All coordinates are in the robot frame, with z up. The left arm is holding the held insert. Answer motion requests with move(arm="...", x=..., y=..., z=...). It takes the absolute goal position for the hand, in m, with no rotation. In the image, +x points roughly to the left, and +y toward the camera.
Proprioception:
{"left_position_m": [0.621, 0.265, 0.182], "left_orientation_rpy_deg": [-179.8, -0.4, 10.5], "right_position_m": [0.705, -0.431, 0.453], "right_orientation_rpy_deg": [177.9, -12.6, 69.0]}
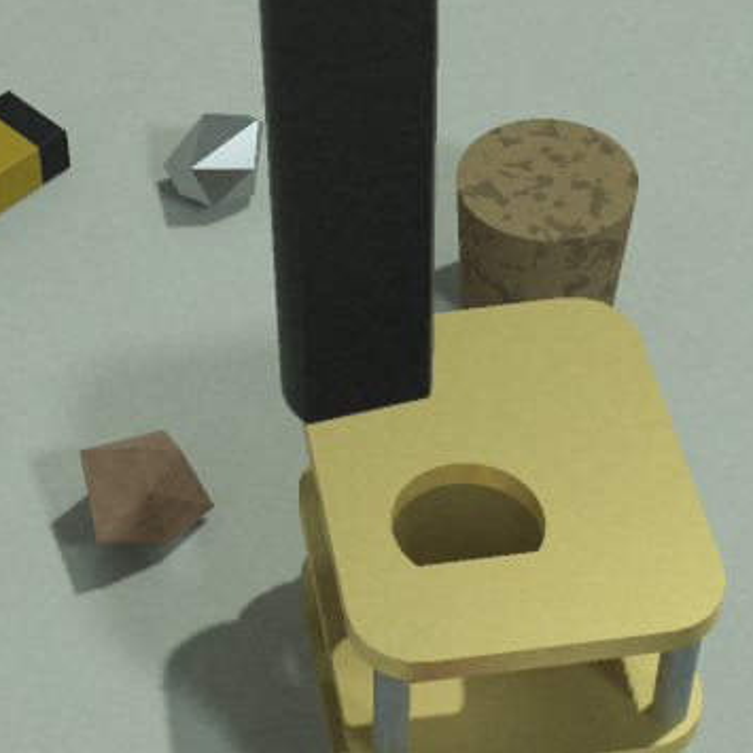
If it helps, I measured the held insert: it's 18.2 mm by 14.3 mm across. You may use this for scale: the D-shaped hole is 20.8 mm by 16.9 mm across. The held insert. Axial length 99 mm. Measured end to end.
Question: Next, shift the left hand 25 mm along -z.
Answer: move(arm="left", x=0.621, y=0.265, z=0.157)
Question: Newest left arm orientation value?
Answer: [-179.8, -0.4, 10.5]
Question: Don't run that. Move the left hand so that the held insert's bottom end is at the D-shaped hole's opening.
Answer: move(arm="left", x=0.605, y=0.256, z=0.142)
